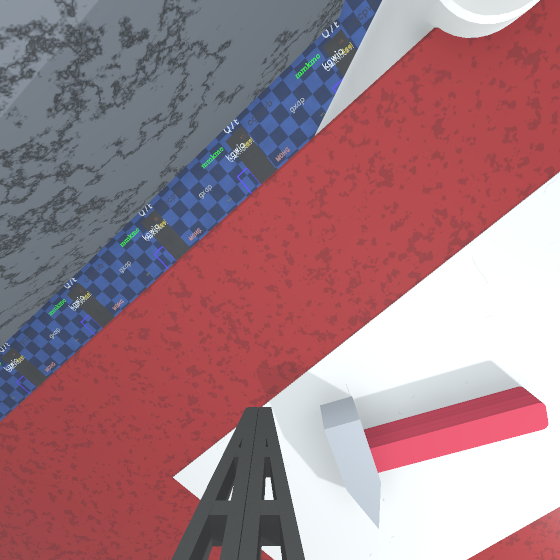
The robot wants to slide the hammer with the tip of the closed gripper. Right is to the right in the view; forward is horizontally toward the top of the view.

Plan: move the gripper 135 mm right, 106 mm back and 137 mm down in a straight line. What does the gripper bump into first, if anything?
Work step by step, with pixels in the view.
Path of the gripper's tip: (258, 412) to (431, 412)
Height above the table: 159 mm to 22 mm
Nothing is in the way.
Answer: Nothing
